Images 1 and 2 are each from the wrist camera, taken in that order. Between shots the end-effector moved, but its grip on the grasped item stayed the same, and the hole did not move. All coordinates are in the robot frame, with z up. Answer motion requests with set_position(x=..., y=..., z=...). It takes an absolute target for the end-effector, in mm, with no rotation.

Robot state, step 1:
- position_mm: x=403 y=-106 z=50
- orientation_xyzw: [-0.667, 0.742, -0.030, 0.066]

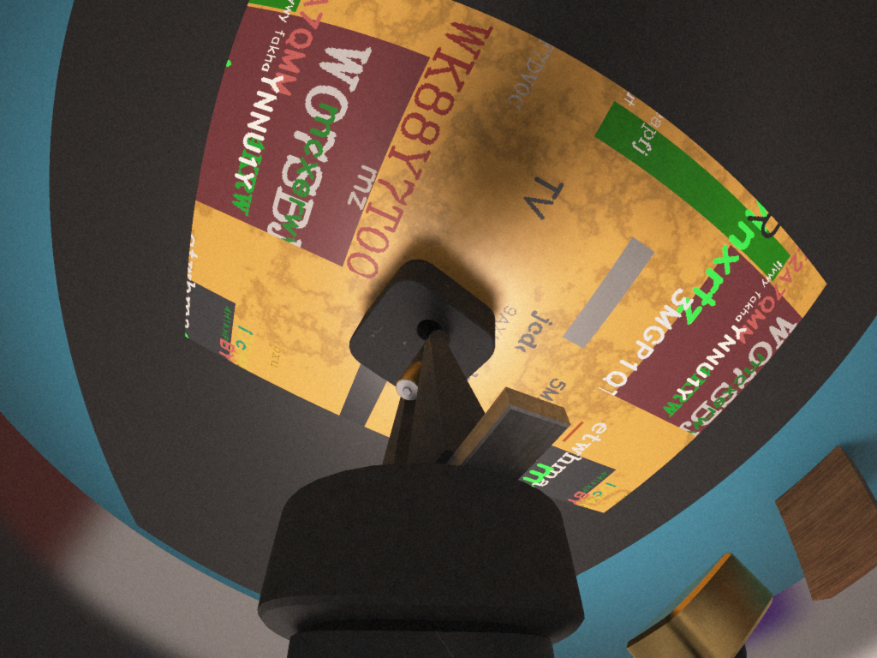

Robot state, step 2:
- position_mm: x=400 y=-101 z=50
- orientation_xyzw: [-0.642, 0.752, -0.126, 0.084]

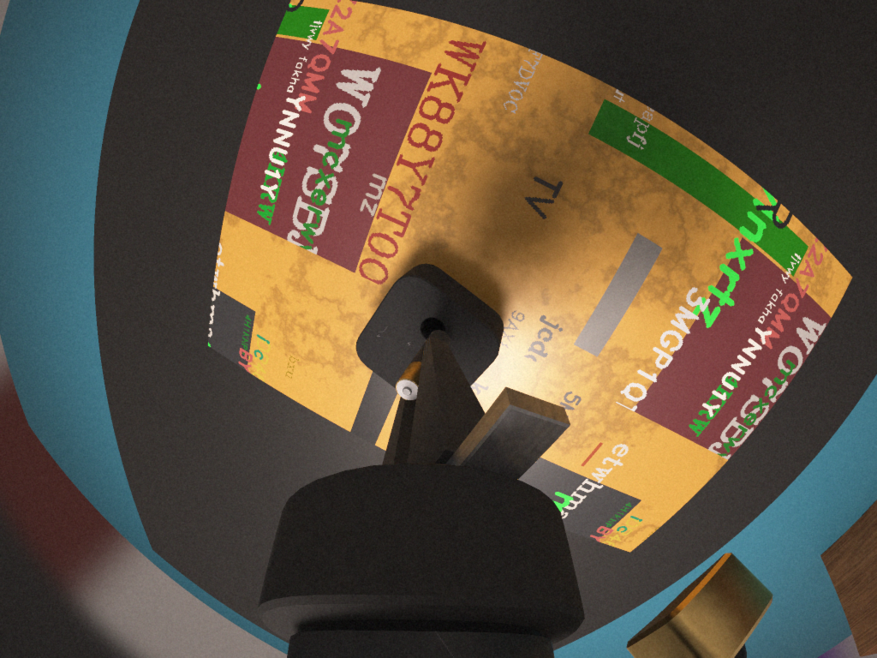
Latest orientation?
[-0.642, 0.752, -0.126, 0.084]
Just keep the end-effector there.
set_position(x=400, y=-101, z=50)
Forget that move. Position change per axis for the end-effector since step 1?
x=-3 y=5 z=0
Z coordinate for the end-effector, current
50 mm
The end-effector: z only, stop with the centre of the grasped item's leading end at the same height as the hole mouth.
set_position(x=400, y=-101, z=47)
